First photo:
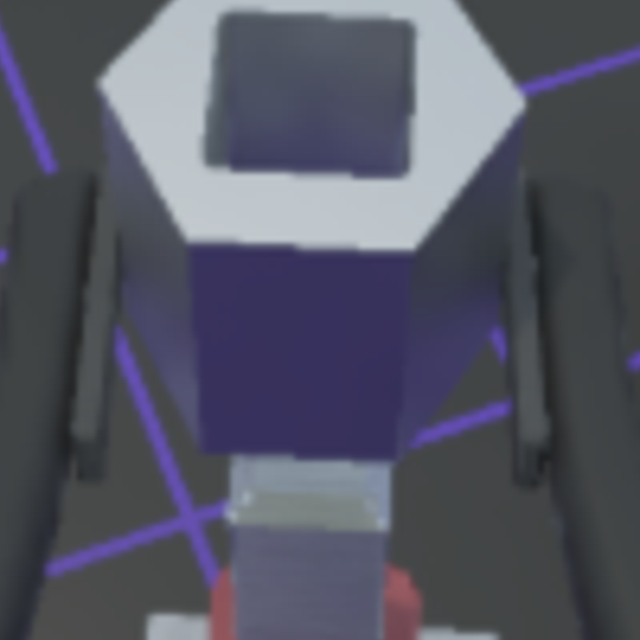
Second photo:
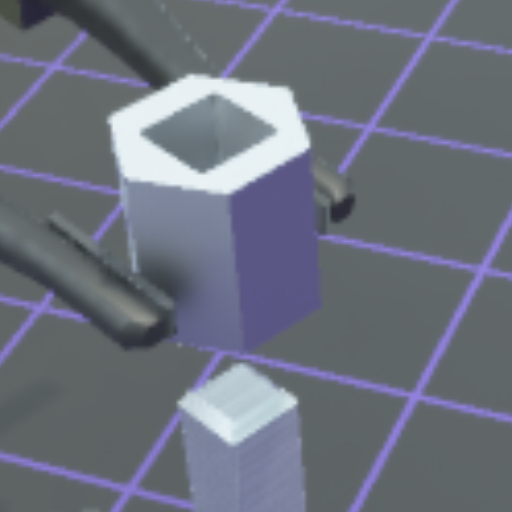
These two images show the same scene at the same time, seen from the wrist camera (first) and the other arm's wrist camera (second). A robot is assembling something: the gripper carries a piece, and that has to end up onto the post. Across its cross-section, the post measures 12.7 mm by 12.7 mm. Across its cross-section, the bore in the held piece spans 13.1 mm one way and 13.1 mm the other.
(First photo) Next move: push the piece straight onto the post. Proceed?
Yes. It's lined up and straight, so push it straight on.
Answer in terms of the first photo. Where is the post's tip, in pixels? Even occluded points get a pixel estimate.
x=312, y=443
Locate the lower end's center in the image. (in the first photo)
x=310, y=318
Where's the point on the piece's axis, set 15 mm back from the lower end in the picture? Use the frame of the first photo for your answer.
x=311, y=196
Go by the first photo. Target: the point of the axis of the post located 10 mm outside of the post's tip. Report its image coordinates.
x=313, y=377
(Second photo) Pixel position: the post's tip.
x=236, y=392
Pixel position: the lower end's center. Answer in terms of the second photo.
x=226, y=292
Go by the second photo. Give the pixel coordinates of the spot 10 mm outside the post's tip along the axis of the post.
x=230, y=339
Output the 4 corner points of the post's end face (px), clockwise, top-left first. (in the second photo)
x=185, y=392, x=240, y=357, x=288, y=391, x=232, y=427
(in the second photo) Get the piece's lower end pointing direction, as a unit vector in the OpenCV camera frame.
[0.03, 0.72, 0.69]
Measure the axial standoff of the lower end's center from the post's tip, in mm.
18
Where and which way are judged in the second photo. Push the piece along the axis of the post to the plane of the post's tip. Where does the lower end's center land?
x=237, y=391
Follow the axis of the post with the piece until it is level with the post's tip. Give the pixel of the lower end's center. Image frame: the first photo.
x=310, y=443
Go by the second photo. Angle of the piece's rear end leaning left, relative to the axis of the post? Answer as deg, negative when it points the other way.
0
